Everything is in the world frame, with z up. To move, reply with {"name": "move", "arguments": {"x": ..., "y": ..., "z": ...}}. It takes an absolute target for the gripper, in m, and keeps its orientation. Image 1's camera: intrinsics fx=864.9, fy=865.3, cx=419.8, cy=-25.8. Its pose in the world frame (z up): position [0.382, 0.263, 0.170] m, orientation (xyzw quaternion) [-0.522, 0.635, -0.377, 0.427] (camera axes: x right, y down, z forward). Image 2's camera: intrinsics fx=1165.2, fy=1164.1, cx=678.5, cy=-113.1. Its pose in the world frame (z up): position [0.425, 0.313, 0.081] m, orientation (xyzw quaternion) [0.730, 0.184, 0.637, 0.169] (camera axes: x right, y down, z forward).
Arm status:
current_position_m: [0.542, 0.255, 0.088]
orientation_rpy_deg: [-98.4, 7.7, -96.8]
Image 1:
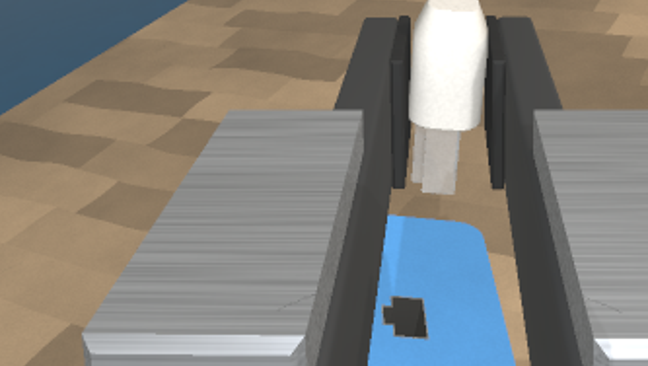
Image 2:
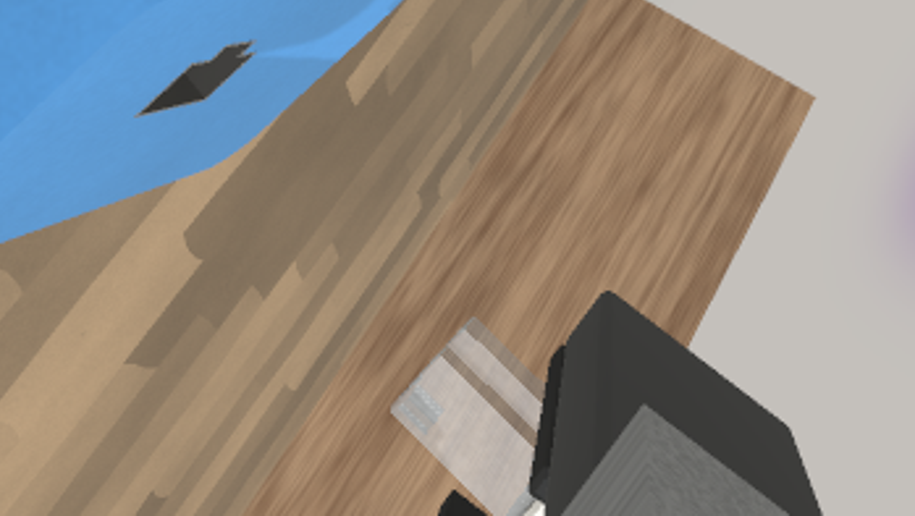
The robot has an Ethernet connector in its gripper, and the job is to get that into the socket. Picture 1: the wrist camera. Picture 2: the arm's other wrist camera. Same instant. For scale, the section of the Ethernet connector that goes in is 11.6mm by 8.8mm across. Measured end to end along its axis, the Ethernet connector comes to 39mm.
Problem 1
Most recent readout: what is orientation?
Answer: [-98.4, 7.7, -96.8]
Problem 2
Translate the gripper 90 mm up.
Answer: {"name": "move", "arguments": {"x": 0.542, "y": 0.255, "z": 0.178}}
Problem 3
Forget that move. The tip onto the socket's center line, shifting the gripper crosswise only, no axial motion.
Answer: {"name": "move", "arguments": {"x": 0.542, "y": 0.255, "z": 0.088}}
